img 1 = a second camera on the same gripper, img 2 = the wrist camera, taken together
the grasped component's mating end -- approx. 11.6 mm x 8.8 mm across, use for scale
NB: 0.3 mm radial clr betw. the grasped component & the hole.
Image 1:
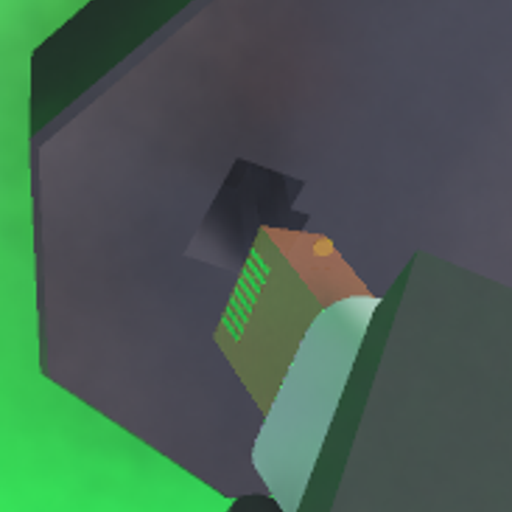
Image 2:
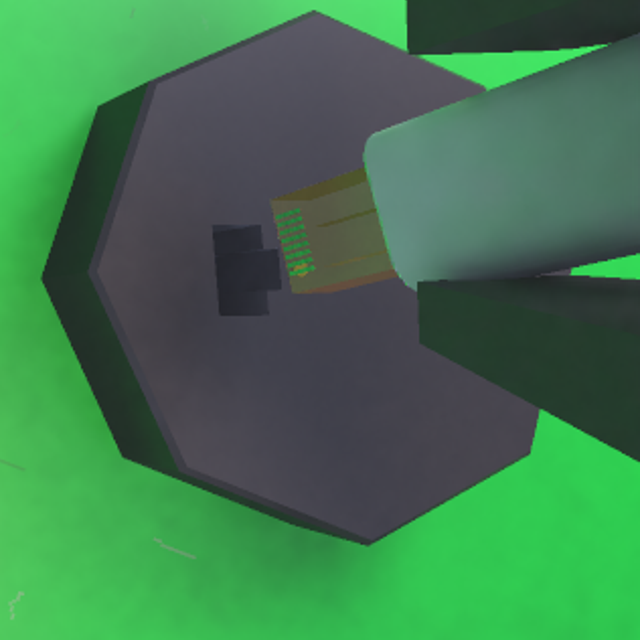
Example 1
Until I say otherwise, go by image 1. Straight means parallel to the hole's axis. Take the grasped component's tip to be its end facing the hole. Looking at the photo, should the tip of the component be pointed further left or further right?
It should be pointed further right.
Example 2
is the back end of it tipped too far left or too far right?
right
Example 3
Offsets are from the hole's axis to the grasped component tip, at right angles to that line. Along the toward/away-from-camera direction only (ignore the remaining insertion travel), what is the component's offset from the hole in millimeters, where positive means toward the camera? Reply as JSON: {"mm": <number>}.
{"mm": 1.7}
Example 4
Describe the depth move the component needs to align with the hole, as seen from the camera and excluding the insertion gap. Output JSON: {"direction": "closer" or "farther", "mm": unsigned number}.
{"direction": "farther", "mm": 1.7}
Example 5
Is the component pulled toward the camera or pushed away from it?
pulled
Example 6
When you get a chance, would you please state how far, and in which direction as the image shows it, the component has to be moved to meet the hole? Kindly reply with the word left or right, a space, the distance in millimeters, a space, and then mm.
left 1.2 mm
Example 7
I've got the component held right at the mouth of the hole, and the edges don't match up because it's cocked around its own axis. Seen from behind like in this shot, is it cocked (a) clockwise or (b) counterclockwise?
b
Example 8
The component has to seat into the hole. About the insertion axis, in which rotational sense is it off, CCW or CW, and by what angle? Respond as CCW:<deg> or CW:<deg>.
CCW:2
